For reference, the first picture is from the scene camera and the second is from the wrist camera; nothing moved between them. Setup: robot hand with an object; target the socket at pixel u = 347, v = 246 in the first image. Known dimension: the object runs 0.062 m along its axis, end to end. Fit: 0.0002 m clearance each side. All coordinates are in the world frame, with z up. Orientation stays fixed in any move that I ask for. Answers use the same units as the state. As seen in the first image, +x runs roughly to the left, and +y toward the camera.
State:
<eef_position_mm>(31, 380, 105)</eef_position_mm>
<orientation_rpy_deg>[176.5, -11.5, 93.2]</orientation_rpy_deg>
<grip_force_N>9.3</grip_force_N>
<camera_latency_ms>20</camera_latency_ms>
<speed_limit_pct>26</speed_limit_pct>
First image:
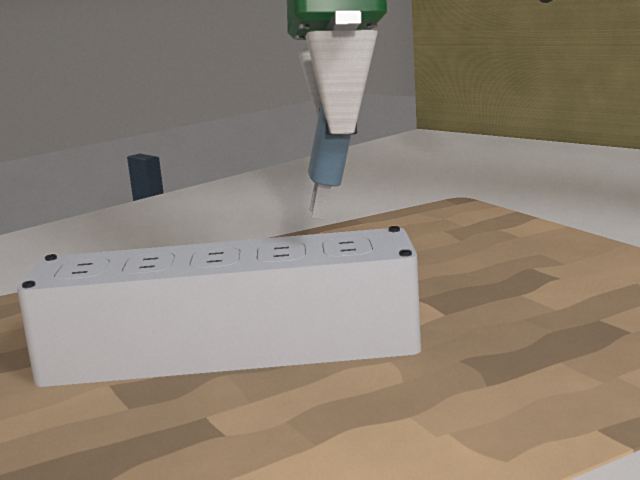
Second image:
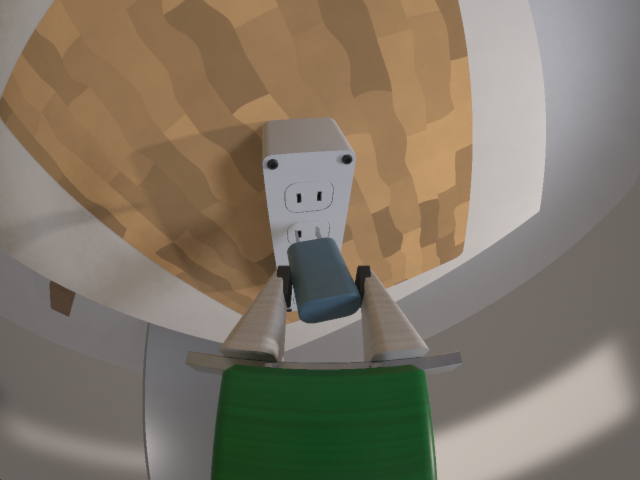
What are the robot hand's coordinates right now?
(31, 380, 105)
